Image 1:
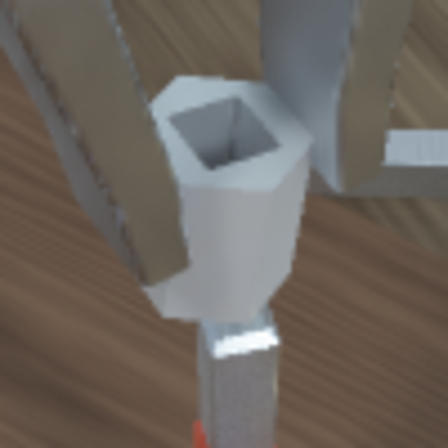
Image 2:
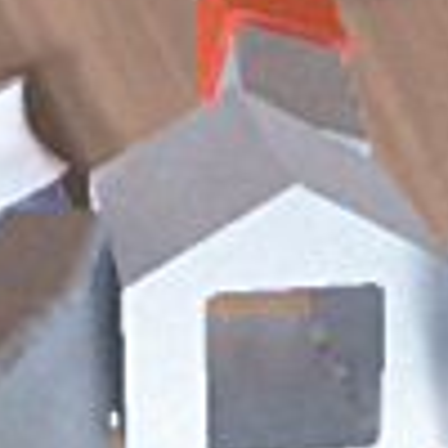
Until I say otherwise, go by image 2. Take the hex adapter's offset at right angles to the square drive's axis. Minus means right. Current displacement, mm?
6 mm
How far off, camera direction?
1 mm too close to the camera.
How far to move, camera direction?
1 mm away from the camera.
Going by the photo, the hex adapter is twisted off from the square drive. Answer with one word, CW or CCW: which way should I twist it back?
CW
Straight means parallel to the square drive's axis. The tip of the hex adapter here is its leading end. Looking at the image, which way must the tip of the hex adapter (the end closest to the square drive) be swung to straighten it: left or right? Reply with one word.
right
